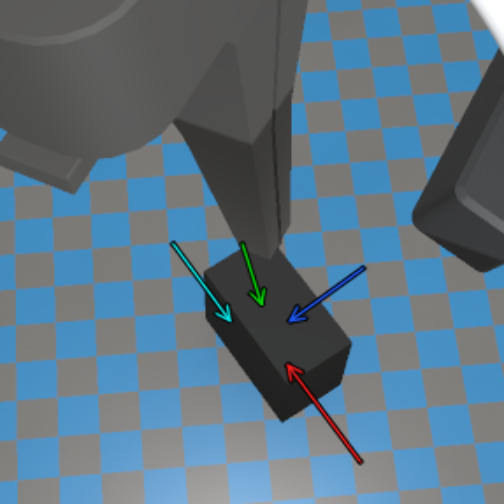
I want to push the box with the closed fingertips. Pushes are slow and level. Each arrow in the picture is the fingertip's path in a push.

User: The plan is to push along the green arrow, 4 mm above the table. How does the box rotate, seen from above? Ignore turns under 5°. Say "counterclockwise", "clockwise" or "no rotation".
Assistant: no rotation
